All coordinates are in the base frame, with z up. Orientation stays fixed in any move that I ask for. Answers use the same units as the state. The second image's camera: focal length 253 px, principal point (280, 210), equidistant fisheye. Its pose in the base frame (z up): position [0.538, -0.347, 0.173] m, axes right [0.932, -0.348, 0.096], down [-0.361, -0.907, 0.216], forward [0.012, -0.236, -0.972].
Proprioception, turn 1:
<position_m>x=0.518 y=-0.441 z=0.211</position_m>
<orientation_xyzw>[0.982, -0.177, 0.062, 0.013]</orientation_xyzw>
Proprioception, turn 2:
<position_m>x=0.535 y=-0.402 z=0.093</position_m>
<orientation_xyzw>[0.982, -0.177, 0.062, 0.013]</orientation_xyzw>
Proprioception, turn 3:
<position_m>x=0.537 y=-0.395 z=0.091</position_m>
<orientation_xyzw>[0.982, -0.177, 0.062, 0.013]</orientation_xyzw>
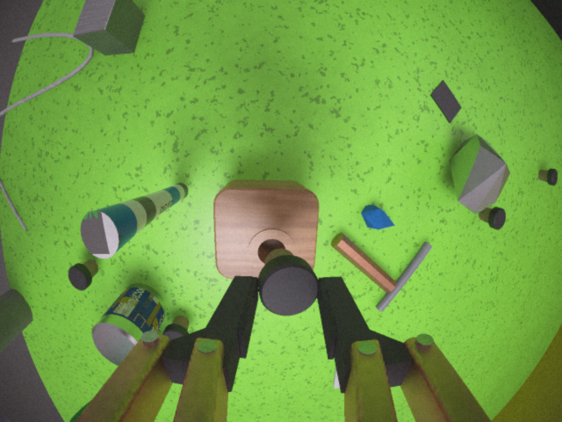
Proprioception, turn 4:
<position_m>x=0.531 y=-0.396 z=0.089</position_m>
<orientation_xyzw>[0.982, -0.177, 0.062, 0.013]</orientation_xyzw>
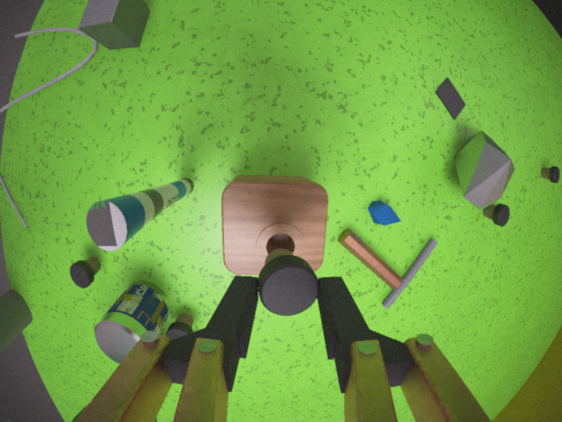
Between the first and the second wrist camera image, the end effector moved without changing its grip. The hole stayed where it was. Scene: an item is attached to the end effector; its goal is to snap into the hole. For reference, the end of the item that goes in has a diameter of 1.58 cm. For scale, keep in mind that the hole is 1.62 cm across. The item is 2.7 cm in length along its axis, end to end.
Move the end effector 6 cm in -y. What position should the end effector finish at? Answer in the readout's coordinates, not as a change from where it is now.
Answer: x=0.531 y=-0.456 z=0.089
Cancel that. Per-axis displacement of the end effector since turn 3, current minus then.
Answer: x=-0.006 y=-0.001 z=-0.002
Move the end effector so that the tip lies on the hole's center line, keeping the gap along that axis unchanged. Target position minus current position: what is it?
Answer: x=0.002 y=-0.004 z=0.000
